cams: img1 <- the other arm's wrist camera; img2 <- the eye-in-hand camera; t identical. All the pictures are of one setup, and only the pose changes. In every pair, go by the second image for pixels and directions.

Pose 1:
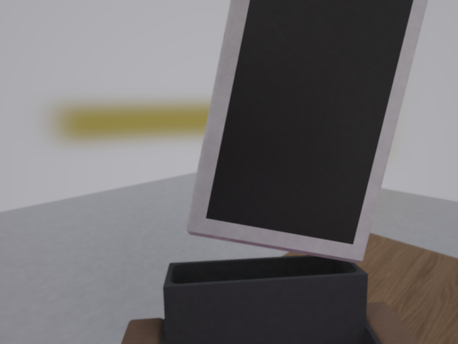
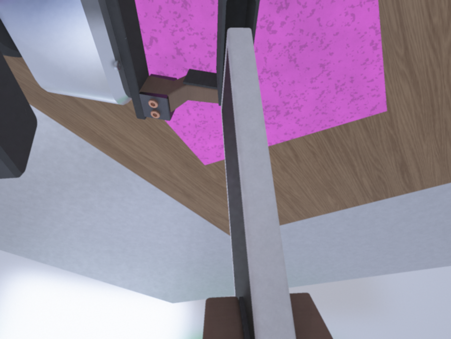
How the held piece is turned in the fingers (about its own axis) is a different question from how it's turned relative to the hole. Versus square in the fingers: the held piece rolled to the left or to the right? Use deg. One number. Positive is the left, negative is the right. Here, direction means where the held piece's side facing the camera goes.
0

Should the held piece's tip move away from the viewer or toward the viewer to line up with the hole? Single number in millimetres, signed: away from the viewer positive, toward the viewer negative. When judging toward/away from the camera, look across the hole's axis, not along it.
-2.0

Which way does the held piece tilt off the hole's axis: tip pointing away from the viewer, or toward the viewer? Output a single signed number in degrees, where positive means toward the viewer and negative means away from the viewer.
13
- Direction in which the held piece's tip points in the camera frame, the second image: [-0.07, -0.91, 0.40]

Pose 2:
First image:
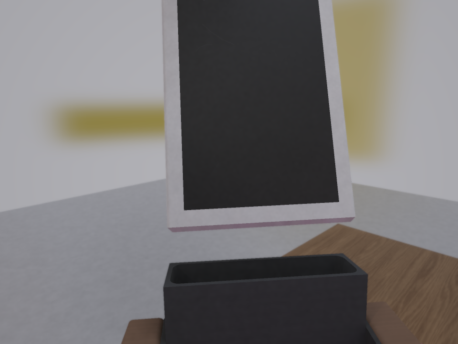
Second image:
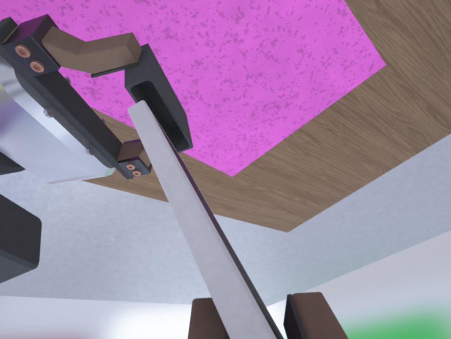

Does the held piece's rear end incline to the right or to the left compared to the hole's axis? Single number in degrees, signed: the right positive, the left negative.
13

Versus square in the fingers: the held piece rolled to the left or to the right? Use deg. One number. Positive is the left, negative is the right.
20

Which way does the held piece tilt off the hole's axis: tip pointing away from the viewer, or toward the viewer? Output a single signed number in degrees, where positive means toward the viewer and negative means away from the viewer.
-6
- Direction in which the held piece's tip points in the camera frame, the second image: [-0.44, -0.63, 0.64]
